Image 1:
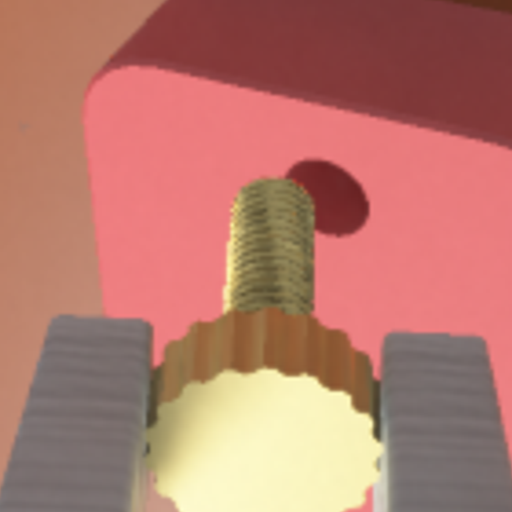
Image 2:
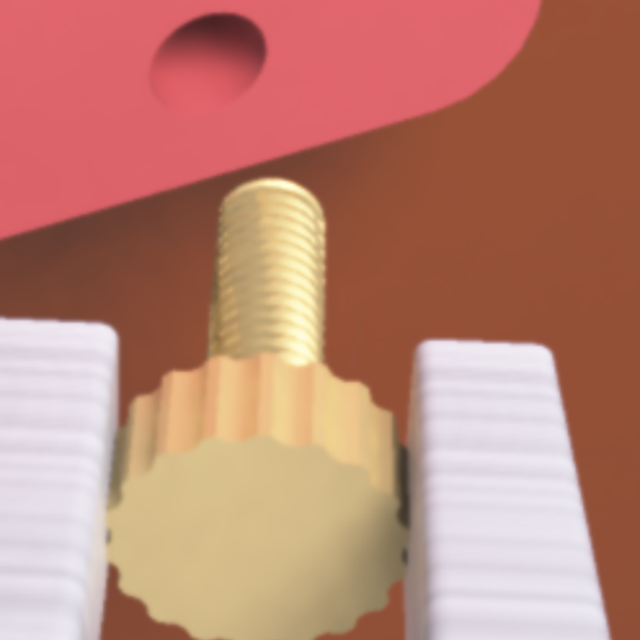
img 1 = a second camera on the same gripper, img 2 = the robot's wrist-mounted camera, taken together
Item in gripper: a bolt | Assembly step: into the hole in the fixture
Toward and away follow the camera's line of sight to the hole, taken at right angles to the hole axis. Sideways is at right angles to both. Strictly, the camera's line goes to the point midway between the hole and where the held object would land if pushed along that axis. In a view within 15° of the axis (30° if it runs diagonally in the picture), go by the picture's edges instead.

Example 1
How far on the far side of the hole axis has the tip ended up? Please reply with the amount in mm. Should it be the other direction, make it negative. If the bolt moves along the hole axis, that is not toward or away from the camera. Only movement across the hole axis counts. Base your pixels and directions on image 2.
+6.4
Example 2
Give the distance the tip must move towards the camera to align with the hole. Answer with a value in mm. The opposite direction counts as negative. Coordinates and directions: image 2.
+6.4
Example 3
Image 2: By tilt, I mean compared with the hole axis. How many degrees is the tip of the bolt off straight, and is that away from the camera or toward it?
10°, away from the camera
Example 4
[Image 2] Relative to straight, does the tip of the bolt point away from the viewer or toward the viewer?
away
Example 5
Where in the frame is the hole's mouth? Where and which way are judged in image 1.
(325, 198)
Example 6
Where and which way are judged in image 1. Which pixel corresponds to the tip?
(273, 206)
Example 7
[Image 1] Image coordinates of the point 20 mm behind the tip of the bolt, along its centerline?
(266, 362)
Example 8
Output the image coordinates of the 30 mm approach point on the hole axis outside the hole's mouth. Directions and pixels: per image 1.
(192, 396)
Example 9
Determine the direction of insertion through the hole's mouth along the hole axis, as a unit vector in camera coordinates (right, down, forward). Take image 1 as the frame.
[0.42, -0.44, 0.80]
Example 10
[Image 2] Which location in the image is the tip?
(271, 217)
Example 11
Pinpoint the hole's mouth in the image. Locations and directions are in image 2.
(208, 63)
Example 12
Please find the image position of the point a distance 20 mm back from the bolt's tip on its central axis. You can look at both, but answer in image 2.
(262, 422)
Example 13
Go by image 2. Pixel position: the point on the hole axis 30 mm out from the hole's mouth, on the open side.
(363, 338)
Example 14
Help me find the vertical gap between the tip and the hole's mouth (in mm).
10.8
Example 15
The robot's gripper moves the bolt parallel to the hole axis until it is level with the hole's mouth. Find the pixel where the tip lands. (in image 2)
(221, 126)
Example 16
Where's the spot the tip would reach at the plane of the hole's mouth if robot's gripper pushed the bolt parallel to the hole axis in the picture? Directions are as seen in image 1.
(318, 143)
